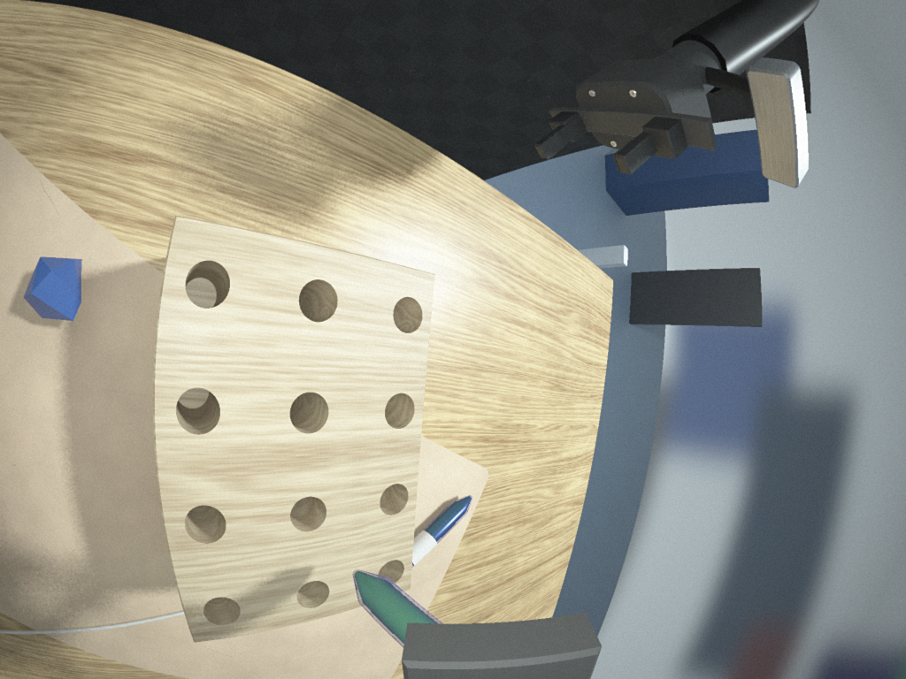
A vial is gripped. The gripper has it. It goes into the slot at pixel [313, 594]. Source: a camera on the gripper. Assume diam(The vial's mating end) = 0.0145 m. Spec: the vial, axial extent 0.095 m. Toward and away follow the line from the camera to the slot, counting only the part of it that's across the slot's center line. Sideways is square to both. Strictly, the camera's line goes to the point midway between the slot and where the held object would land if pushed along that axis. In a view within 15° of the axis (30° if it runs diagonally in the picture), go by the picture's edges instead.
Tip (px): (356, 573)
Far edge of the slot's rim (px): (322, 604)
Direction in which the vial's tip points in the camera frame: [-0.68, -0.08, 0.73]
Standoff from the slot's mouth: 16.4 mm
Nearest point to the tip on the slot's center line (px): (331, 617)
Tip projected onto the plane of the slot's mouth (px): (336, 552)
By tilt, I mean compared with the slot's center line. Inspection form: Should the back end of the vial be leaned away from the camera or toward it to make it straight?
The back end should be leaned 2° toward the camera.
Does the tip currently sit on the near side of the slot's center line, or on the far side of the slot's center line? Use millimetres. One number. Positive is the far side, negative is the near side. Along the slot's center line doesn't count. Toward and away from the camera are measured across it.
-11.1
